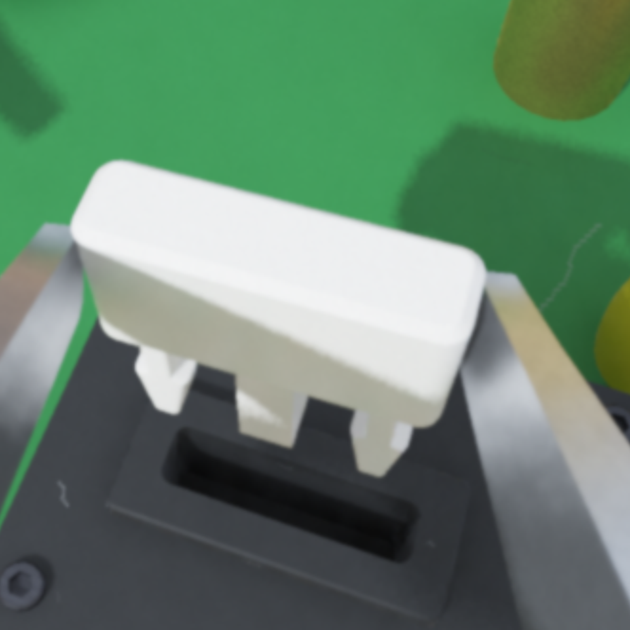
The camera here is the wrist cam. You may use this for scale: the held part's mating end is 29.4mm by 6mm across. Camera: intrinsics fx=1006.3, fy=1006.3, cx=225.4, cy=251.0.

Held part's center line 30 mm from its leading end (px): (273,283)
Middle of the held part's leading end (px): (273,417)
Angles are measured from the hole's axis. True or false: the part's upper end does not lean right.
true
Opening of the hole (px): (289,492)
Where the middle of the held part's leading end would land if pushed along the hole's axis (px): (268,451)
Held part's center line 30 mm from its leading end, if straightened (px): (293,290)
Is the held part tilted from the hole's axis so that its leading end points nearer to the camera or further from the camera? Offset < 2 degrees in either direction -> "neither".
neither
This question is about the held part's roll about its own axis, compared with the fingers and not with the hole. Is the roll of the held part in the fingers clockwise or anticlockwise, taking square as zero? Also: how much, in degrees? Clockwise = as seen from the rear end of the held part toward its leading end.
Clockwise, 13 degrees
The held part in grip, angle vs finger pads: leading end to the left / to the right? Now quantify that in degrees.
Right, 4 degrees
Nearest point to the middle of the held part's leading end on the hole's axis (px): (297,462)
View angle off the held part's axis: 22 degrees
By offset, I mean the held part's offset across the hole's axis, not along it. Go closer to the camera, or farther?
Closer.
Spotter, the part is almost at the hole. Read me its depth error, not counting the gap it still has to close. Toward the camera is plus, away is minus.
-5 mm
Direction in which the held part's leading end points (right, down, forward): [0.04, 0.52, 0.85]
